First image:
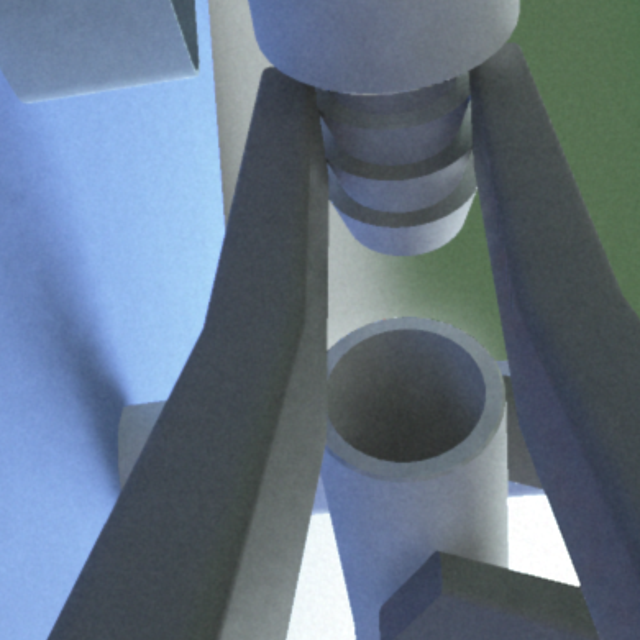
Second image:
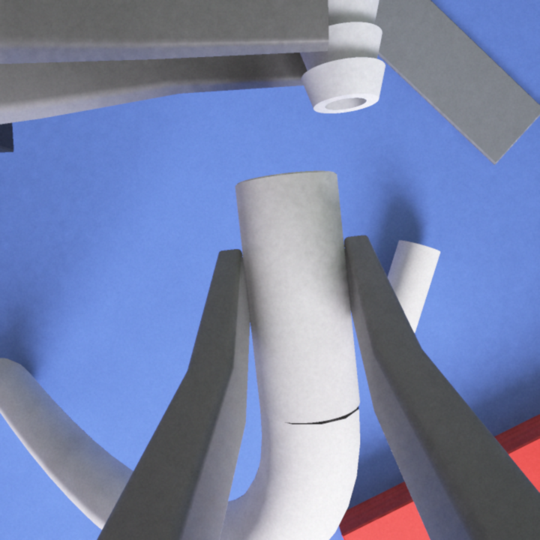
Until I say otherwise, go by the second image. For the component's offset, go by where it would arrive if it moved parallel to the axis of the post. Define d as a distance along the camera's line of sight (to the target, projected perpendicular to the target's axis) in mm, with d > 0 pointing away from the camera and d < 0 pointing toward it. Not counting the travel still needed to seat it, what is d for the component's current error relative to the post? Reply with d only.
0.9
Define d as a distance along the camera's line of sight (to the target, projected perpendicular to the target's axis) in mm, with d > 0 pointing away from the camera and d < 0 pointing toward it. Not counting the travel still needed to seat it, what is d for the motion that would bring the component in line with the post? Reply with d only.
-0.9
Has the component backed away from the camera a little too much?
Yes
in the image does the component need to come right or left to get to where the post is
right
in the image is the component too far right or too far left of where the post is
too far left
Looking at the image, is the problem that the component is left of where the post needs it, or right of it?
It's left of it.
